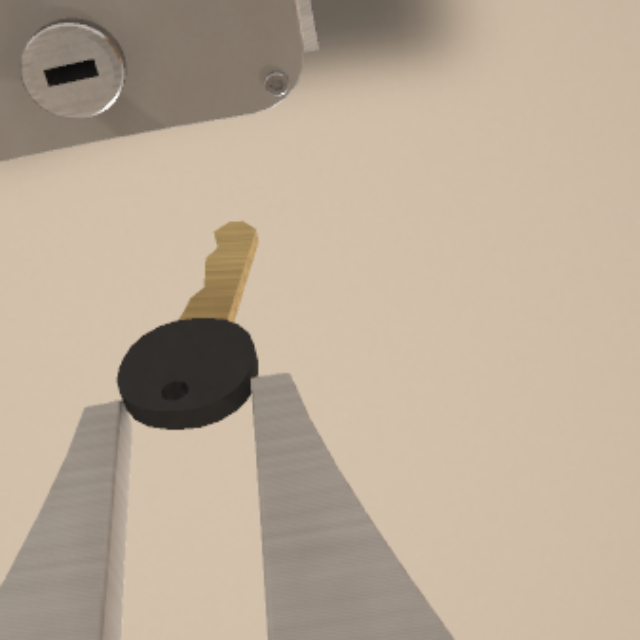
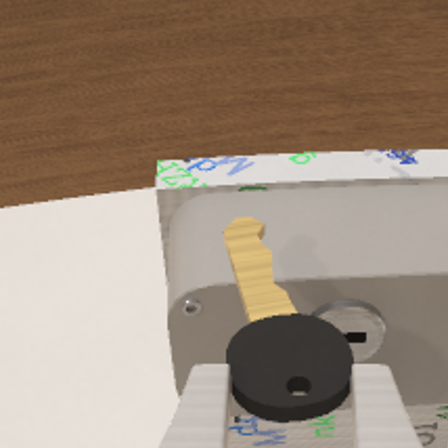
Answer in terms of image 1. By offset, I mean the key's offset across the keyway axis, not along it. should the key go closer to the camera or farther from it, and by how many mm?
closer to the camera, 21 mm
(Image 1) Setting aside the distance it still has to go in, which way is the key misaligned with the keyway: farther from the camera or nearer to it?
Farther
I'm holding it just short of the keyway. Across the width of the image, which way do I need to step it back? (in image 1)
To the left.
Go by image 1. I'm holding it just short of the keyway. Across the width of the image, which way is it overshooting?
To the right.
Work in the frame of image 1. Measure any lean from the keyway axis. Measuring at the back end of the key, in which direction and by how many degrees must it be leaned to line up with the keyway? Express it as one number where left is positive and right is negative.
-8°
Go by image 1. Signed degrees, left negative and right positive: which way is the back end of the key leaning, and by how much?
-8°
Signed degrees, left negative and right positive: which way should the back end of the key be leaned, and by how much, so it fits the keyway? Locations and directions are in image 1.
+8°
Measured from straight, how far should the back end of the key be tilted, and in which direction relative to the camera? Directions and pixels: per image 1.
4°, toward the camera
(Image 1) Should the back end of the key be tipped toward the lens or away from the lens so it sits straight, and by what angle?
Toward the lens, 4°
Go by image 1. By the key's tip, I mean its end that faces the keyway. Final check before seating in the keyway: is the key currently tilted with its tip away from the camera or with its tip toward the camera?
It is tilted with its tip 4° toward the camera.
